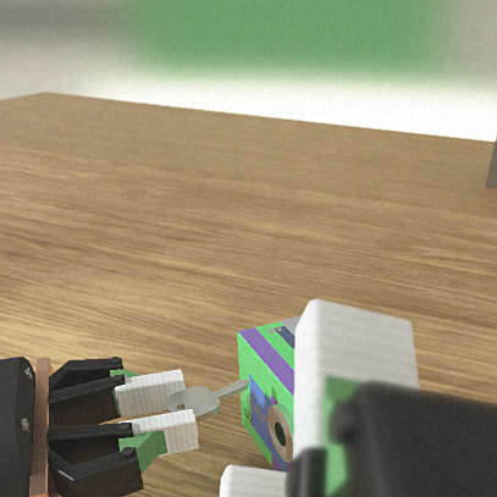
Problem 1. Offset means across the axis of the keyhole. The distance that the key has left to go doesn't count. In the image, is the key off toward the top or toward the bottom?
Top
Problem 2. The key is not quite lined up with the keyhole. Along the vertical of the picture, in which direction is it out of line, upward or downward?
Upward
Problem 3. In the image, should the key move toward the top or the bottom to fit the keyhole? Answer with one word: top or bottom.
bottom
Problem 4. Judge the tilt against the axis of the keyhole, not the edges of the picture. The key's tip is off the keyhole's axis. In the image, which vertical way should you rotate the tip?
Down
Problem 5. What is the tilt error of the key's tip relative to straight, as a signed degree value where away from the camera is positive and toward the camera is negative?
+9°
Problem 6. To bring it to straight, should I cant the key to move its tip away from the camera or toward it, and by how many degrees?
Tip toward the camera, 9°
